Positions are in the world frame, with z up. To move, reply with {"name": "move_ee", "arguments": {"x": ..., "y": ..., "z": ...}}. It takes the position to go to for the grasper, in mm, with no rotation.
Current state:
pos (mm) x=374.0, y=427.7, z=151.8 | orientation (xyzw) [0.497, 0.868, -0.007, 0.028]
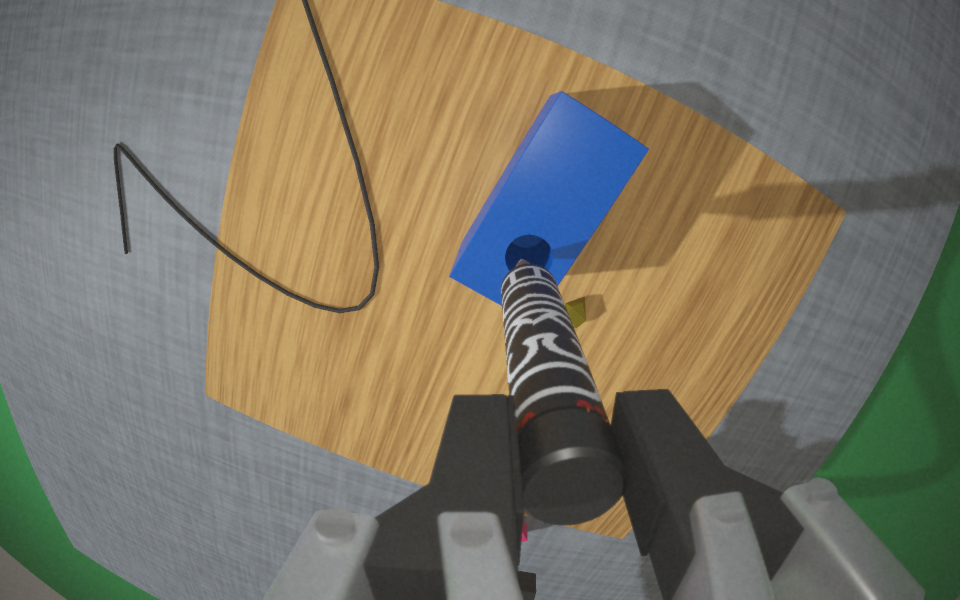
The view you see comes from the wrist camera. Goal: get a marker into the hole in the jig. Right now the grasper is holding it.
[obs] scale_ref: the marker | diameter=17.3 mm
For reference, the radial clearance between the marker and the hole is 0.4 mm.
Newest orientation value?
[0.497, 0.868, -0.007, 0.028]
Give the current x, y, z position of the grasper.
x=374.0, y=427.7, z=151.8
